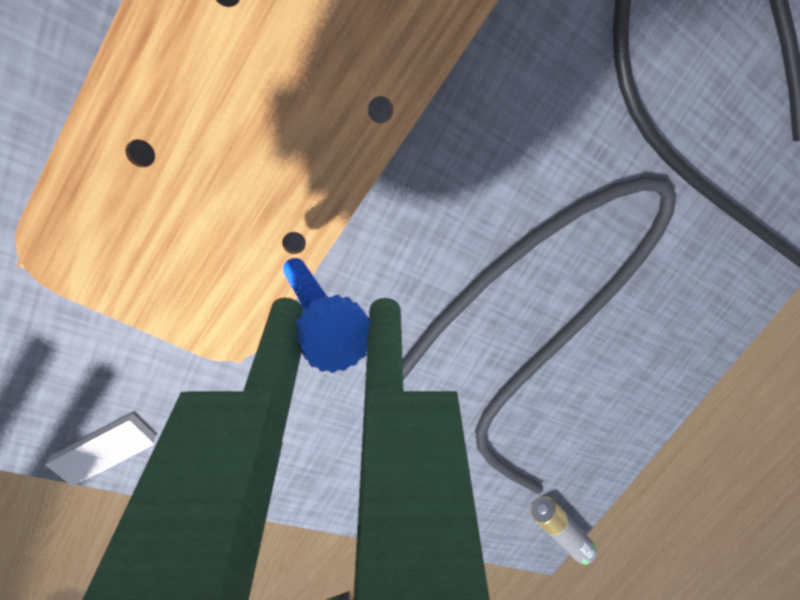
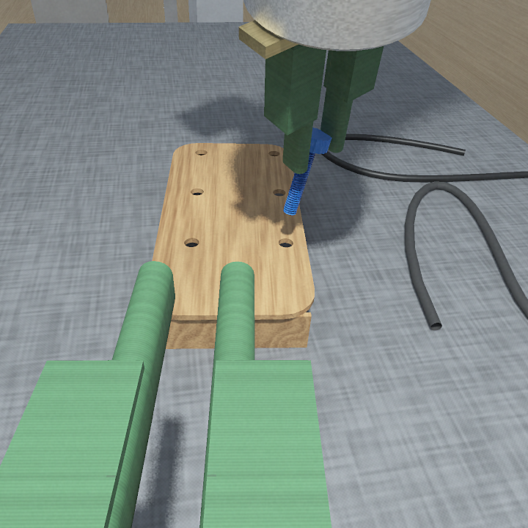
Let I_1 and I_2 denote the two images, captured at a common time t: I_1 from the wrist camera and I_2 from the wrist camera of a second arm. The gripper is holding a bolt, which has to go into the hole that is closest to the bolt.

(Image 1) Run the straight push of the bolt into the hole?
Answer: Not yet. Tilt the bolt's rear end 13° to the left, pivoting on its tip. Shift the bolt 1 mm toward the viewer. Then push it straight in.
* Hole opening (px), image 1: (294, 243)
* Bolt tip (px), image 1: (294, 267)
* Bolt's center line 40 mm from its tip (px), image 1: (329, 324)
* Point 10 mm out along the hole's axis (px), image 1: (294, 251)
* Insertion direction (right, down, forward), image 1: [-0.20, -0.42, 0.88]
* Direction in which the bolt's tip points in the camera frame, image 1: [-0.42, -0.44, 0.80]
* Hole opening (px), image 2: (285, 242)
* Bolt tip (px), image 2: (289, 212)
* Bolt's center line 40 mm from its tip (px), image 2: (309, 148)
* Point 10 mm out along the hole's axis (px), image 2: (286, 229)
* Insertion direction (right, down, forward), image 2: [-0.04, 0.76, 0.65]
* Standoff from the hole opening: 23 mm
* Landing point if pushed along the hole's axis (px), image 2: (286, 243)
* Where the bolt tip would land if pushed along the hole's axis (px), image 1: (294, 245)
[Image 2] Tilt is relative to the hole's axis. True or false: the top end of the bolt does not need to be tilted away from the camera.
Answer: True
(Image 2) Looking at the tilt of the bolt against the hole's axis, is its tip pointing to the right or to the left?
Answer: Left
